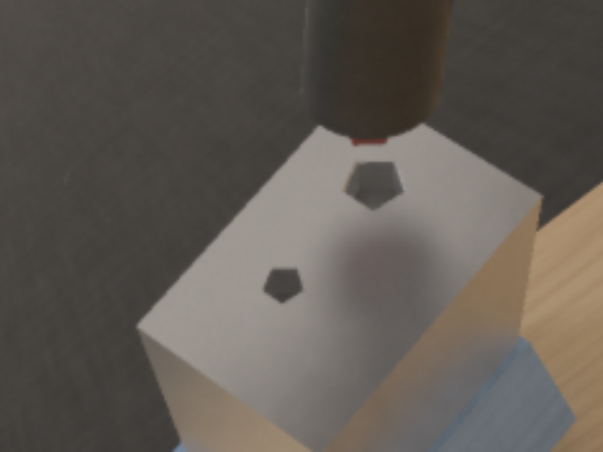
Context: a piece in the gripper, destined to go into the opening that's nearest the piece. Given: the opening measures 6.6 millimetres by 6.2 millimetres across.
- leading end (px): (367, 128)
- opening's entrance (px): (374, 182)
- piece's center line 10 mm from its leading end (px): (375, 48)
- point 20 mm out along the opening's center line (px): (369, 51)
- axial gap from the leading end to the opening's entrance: 1.1 cm
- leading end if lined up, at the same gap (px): (372, 117)
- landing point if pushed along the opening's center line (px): (370, 192)
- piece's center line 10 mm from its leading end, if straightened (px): (364, 58)

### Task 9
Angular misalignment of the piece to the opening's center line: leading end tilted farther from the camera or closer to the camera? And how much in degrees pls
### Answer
closer, 6.9 degrees

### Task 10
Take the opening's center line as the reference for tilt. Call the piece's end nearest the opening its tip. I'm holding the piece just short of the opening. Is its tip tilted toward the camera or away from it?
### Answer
Toward the camera.

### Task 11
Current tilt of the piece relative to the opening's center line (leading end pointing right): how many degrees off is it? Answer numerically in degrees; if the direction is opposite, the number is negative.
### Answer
-5.9

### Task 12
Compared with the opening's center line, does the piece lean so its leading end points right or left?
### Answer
left

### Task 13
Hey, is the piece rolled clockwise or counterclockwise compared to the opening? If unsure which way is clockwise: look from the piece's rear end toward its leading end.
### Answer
clockwise

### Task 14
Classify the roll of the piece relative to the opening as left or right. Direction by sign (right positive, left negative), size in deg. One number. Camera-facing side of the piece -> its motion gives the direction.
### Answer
-28.1

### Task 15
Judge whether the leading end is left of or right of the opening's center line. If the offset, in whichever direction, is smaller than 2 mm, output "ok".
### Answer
ok

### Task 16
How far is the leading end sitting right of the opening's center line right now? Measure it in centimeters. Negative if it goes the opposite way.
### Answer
-0.1

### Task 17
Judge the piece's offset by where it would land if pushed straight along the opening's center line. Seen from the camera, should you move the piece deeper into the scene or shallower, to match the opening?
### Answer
Deeper

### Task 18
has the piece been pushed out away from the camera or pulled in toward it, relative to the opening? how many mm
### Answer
pulled in toward the camera, 1 mm
